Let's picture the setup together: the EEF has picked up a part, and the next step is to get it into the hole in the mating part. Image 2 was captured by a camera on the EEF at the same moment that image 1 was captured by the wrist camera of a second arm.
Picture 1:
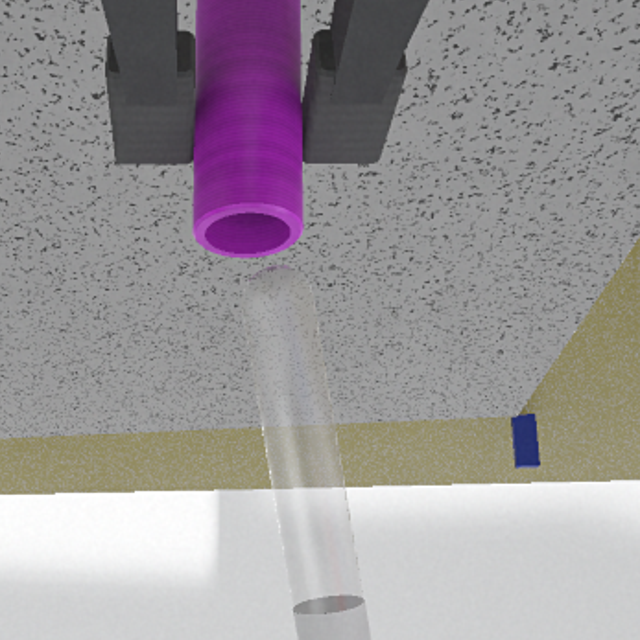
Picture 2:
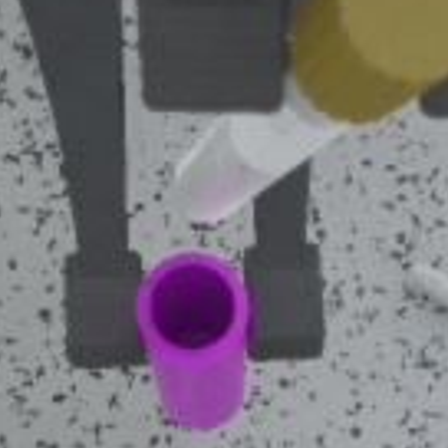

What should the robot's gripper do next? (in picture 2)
Tilt the part's tail end 10 deg left and 12 deg farther from the camera, pivoting on its tip. Move the part 0.23 cm left and 1.15 cm closer to the camera. Then push it straight in.
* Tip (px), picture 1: (271, 267)
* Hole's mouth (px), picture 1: (247, 234)
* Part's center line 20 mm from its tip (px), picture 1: (299, 435)
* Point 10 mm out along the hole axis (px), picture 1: (247, 304)
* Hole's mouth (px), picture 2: (192, 306)
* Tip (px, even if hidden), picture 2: (200, 191)
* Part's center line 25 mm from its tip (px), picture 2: (241, 155)
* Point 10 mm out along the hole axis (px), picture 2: (190, 285)
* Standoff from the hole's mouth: 1.02 cm
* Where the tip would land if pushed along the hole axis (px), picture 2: (202, 218)
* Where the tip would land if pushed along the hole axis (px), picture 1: (270, 187)
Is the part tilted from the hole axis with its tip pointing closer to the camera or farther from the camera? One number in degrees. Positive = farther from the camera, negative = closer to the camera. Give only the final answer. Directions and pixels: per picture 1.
-12
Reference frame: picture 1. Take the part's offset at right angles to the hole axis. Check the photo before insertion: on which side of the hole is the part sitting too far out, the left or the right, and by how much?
The right, 2.9 mm
